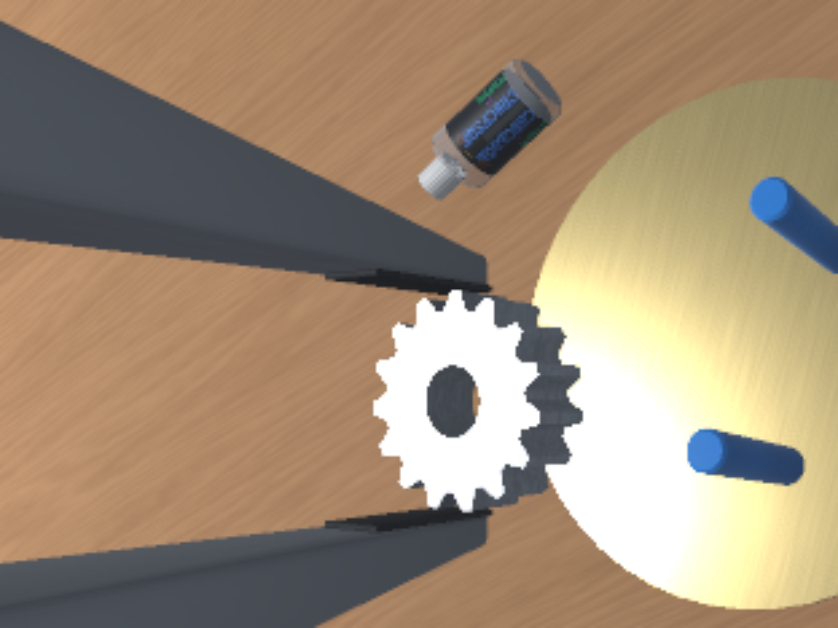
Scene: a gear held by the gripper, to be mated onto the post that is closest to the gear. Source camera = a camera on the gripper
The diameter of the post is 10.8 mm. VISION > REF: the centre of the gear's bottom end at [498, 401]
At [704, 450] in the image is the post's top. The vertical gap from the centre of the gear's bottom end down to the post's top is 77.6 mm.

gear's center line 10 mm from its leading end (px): [456, 401]
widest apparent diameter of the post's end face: 39 px
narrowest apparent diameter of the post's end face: 34 px
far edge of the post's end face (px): [687, 447]
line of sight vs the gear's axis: 40 degrees
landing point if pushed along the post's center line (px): [705, 443]
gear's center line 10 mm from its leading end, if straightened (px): [459, 393]
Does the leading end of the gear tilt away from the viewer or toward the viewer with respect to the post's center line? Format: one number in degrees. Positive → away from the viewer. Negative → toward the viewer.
-1
